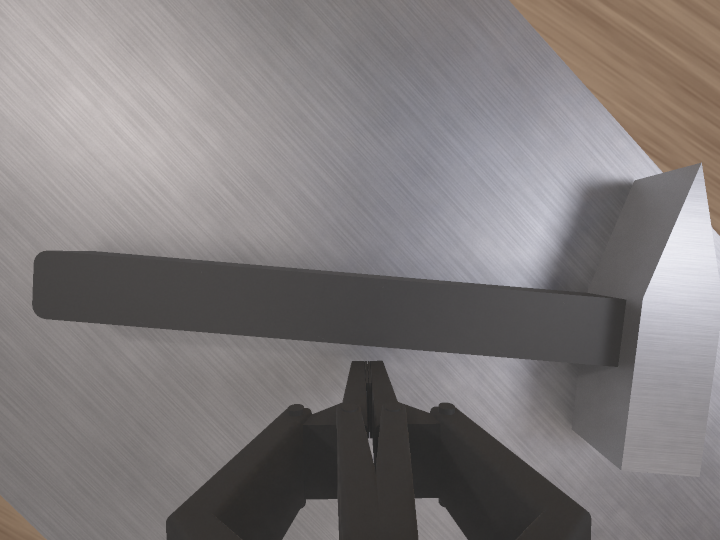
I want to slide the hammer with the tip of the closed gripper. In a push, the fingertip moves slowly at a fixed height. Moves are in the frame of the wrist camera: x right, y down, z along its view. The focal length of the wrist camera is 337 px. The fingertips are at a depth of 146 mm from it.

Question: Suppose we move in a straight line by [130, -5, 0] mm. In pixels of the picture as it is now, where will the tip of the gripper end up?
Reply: [667, 373]

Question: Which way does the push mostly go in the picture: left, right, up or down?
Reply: right

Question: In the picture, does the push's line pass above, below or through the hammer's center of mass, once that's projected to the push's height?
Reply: Below it

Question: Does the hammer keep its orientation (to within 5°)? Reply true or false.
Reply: false

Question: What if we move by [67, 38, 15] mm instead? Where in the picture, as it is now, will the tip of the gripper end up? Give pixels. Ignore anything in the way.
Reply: [506, 452]

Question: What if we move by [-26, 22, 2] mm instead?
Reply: [308, 433]

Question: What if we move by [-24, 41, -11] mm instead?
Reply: [308, 495]

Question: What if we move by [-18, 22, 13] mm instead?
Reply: [329, 422]

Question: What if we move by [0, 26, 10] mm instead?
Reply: [367, 433]
